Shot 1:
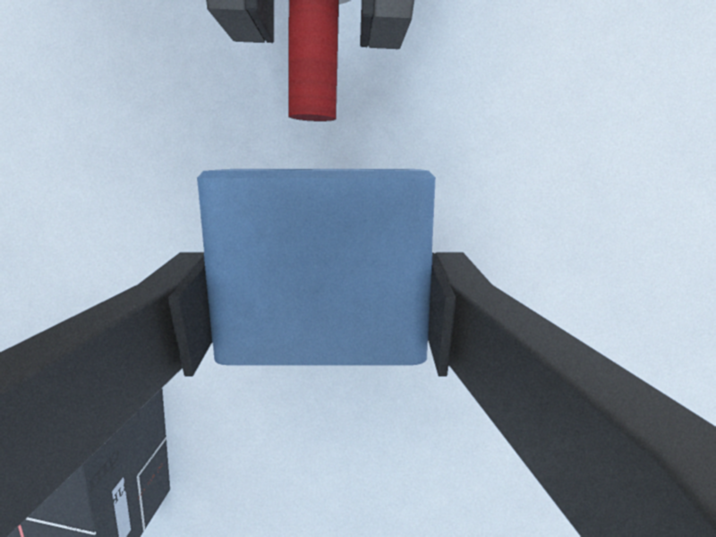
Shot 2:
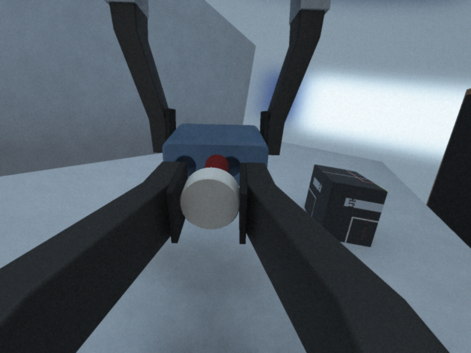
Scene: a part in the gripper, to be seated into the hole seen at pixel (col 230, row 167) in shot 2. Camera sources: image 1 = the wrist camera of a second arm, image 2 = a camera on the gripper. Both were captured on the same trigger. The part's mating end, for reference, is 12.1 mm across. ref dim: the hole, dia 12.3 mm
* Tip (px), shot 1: [312, 118]
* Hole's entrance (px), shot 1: [289, 169]
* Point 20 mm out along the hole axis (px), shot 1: [286, 90]
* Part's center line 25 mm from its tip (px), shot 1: [313, 8]
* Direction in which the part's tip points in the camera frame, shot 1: [-0.04, 0.98, 0.20]
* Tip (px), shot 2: [217, 165]
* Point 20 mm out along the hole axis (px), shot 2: [230, 181]
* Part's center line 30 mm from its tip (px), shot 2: [211, 192]
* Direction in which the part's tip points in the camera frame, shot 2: [0.01, -0.41, 0.91]
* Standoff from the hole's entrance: 13 mm
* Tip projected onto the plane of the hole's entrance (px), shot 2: [217, 157]
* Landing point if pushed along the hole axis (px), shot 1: [313, 170]
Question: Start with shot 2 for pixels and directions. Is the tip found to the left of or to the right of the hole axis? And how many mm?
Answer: Left, 7 mm
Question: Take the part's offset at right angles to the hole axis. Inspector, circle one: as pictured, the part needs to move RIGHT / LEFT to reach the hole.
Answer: Right
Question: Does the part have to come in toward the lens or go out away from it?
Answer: out
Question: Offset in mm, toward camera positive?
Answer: 6 mm
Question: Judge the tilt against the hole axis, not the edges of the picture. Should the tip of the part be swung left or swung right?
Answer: It should be swung left.
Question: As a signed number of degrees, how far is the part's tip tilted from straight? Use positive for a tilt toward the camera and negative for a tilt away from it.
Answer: +3.0°
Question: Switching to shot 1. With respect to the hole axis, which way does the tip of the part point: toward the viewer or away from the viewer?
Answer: Toward
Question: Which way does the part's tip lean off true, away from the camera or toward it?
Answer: Toward
